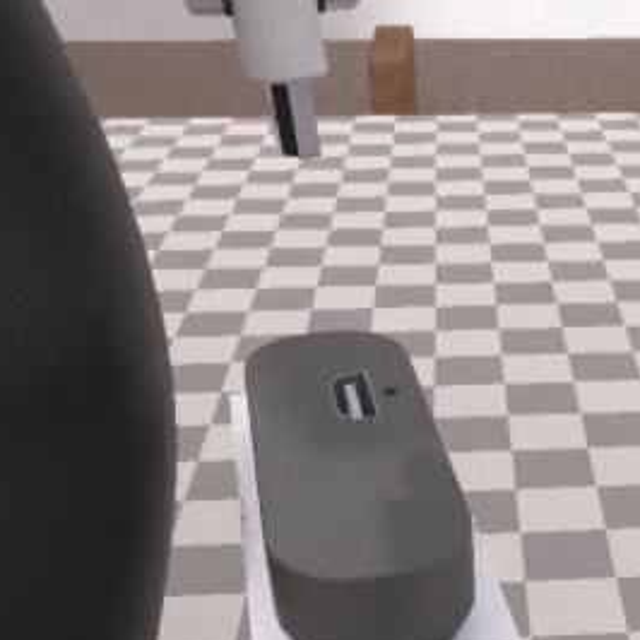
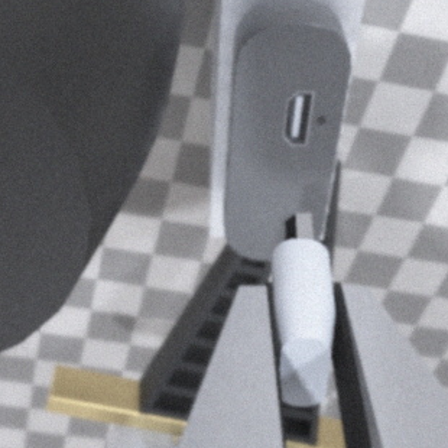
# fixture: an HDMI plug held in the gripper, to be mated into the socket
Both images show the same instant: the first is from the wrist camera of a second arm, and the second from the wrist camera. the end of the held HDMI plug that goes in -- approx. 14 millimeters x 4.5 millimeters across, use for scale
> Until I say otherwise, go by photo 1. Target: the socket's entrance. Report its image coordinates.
[353, 395]

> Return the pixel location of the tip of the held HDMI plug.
[297, 147]

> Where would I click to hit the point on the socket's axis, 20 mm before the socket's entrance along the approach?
[339, 260]

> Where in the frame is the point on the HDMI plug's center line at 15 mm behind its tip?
[274, 17]

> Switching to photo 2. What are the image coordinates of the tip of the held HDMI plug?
[295, 241]

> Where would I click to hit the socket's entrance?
[297, 119]

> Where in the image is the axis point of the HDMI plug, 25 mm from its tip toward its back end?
[303, 363]

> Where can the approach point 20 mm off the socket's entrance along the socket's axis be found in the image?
[307, 181]

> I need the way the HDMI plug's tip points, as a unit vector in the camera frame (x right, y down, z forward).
[0.06, -0.48, 0.87]

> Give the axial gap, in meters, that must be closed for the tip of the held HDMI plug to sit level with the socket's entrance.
0.0353 m

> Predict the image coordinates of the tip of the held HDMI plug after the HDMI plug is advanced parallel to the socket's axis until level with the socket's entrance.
[280, 120]

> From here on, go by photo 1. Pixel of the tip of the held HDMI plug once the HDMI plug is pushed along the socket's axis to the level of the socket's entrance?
[326, 400]

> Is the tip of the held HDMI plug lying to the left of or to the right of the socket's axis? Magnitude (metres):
left, 0.0038 m

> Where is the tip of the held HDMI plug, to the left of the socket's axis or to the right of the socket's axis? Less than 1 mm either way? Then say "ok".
left

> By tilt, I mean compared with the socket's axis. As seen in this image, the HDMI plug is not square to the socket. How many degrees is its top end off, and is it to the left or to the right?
4 degrees, to the left

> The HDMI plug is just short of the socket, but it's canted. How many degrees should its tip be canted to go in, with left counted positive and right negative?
+4°

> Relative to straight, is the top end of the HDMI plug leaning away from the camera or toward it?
It leans 3 degrees away from the camera.

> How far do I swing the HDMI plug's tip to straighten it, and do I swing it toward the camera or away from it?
3°, away from the camera

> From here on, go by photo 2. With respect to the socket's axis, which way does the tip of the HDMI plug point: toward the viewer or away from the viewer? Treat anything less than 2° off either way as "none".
away

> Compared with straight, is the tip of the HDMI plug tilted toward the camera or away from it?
The tip is tilted 4° away from the camera.
